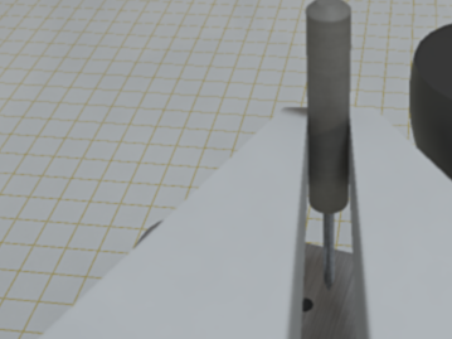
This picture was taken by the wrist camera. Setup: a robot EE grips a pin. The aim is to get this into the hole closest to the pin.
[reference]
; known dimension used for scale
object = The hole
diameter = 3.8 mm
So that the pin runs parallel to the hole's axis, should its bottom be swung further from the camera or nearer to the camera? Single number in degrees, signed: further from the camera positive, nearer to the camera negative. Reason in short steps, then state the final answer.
If it were straight, the pin would be seen about 42° from end-on
It's seen about 42° from end-on
Its back end leans 42 - 42 = 0°
So: 0

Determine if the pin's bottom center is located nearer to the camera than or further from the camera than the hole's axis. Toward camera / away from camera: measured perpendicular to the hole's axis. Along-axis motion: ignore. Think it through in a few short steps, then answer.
Bottom at (328, 290), hole at (304, 304)
Gap along the axis ≈ 1.7 mm
Pushed straight in, it lands at (328, 295)
Its miss has a component of 8.5 px further from the camera
Scale that way ≈ 3.56 px/mm
Offset = 8.5 / 3.56 = 2.4 mm
So: further

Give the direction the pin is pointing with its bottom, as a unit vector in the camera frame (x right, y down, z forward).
[0.00, 0.88, 0.48]

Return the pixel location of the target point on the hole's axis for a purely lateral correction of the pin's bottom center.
(304, 299)
